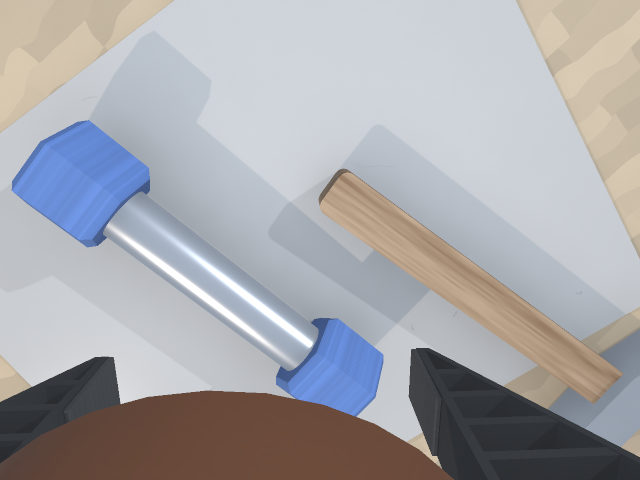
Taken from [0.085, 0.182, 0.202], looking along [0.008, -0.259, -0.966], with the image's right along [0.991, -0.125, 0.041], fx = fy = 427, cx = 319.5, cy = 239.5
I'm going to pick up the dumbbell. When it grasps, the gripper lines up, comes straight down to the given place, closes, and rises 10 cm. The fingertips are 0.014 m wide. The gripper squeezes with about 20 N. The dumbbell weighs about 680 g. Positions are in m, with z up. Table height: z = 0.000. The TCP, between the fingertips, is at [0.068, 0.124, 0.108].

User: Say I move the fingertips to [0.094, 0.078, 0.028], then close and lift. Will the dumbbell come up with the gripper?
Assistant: No

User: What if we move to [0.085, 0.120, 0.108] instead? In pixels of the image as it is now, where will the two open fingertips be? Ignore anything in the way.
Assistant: [192, 385] and [480, 376]

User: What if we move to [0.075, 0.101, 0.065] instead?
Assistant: [204, 364] and [405, 359]

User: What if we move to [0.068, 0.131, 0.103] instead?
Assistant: [118, 343] and [402, 335]

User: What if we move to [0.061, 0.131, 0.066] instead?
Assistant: [146, 291] and [360, 287]

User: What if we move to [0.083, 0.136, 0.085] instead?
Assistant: [194, 291] and [440, 286]

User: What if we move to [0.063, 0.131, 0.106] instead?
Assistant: [95, 351] and [389, 343]

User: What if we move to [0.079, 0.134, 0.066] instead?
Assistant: [197, 277] and [411, 273]
